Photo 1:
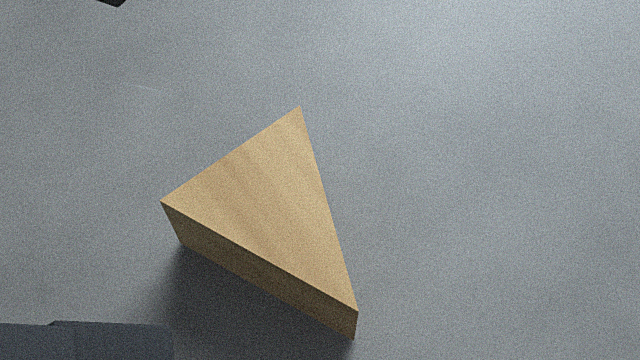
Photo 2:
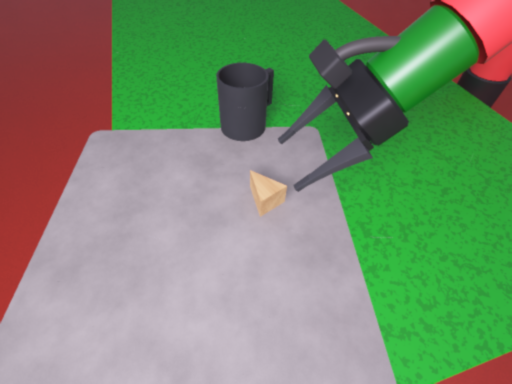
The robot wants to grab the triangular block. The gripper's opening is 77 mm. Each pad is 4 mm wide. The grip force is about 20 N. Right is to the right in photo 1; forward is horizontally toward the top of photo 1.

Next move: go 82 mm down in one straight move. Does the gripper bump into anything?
Yes.
